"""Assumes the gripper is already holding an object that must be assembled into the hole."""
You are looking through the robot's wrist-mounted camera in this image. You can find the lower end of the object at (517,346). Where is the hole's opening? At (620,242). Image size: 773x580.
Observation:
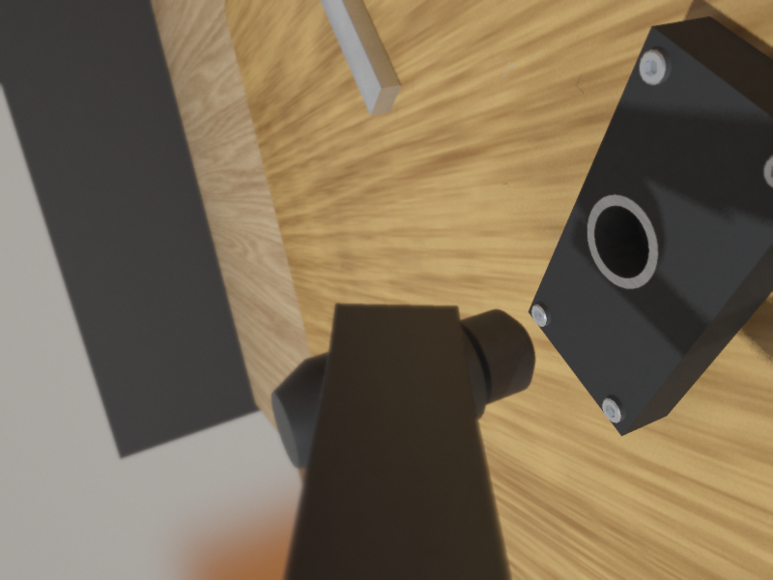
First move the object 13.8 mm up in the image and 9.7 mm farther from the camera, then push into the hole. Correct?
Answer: Yes. It's already straight, so go ahead.
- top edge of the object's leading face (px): (507,318)
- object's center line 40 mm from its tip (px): (326,414)
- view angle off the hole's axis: 49°
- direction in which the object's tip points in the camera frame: [0.90, -0.27, 0.36]
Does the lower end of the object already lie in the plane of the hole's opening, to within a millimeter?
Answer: no
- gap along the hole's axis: 40.6 mm
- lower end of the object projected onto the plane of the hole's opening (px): (671,290)
